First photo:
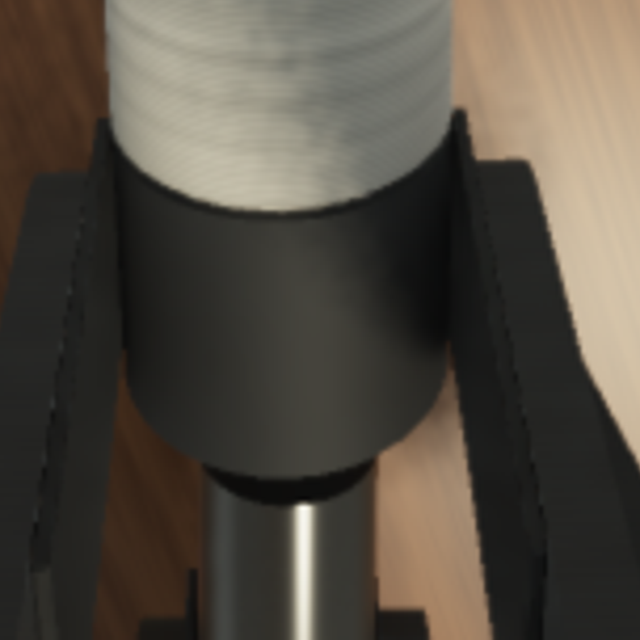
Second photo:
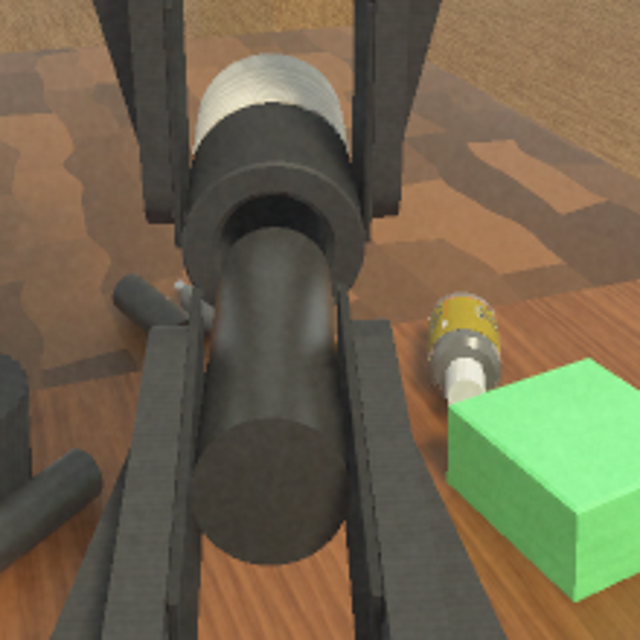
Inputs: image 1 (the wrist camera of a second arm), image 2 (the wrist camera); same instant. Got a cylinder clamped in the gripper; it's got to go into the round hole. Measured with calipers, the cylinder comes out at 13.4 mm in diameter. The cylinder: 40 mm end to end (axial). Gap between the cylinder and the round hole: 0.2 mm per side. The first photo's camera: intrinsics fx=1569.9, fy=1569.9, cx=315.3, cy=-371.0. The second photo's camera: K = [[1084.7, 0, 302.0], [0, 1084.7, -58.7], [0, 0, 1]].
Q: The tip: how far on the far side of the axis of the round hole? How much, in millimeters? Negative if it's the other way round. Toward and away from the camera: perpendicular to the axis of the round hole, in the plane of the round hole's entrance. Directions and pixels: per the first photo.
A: 0
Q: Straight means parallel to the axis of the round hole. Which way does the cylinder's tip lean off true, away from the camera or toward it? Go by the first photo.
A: Away
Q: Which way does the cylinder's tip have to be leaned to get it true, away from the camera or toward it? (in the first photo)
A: Toward
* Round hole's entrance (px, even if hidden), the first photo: (286, 354)
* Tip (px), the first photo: (287, 441)
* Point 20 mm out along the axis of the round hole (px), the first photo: (290, 574)
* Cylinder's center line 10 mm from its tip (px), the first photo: (287, 561)
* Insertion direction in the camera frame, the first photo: [-0.01, -0.96, -0.27]
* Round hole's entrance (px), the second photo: (273, 248)
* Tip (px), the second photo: (274, 280)
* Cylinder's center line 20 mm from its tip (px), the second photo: (273, 367)
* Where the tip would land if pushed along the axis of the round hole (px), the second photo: (273, 247)
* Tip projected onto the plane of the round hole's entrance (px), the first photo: (286, 354)
